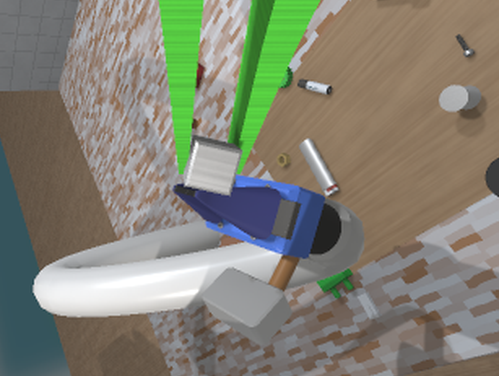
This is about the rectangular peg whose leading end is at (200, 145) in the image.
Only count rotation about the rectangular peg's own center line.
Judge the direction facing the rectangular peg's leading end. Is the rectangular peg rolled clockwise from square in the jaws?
No
